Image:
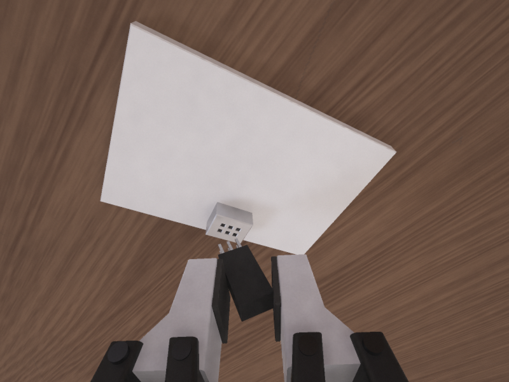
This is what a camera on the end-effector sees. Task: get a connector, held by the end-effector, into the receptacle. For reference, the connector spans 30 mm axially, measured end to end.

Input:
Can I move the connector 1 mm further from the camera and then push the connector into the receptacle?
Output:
Not yet. Swing the connector's rear end 18° to the left and 10° further from the camera, pivoting on its tip. Twist it 29° clockwise, as seen from its rear end. Then make that move, and push it straight in.
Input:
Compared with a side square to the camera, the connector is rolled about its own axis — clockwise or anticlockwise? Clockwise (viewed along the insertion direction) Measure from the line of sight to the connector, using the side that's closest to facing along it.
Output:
clockwise
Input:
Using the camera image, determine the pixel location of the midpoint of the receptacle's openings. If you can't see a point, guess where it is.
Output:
(229, 230)
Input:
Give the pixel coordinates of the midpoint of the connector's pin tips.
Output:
(228, 245)
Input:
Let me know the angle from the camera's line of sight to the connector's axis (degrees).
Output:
43
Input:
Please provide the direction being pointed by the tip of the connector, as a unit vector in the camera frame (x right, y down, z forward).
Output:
[-0.38, -0.46, 0.81]
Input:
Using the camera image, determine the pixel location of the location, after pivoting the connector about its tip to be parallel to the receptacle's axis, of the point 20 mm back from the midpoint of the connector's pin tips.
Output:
(227, 291)
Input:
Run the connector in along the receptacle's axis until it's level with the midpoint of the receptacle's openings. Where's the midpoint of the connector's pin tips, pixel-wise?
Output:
(228, 229)
